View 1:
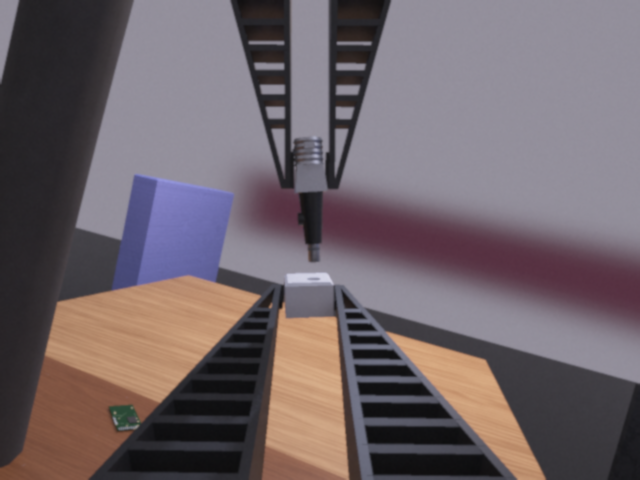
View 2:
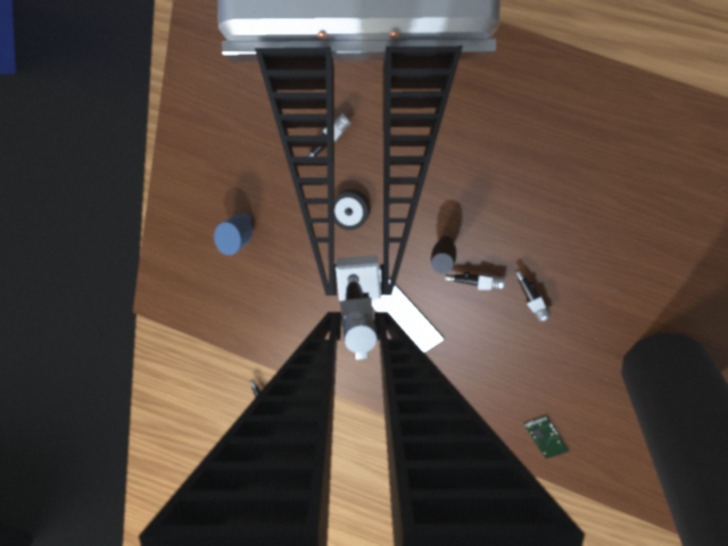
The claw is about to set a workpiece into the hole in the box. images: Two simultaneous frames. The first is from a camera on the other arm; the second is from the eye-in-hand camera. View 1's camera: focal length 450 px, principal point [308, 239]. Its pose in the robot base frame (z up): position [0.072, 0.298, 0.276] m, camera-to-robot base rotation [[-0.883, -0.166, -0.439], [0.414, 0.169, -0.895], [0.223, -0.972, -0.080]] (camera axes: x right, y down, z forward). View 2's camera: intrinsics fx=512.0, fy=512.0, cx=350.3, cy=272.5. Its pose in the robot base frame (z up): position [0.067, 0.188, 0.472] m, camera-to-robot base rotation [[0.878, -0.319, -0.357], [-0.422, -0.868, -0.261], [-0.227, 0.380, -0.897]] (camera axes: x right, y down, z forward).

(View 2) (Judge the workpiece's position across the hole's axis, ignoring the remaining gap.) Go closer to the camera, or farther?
Farther.
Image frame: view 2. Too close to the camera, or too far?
Too close.
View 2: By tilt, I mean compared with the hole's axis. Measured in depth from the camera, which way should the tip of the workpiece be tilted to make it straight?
Away from the camera
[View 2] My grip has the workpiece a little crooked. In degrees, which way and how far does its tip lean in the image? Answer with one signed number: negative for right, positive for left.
3°
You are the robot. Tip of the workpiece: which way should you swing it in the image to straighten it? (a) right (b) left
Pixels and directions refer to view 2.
a
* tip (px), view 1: [314, 261]
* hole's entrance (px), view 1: [313, 278]
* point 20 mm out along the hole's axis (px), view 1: [313, 235]
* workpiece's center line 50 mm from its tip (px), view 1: [308, 149]
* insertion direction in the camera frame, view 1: [0.01, 0.99, 0.16]
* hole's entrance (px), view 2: [353, 279]
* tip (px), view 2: [352, 282]
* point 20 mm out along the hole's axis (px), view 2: [353, 293]
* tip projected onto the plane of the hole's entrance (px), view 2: [352, 276]
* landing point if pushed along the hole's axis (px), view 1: [314, 279]
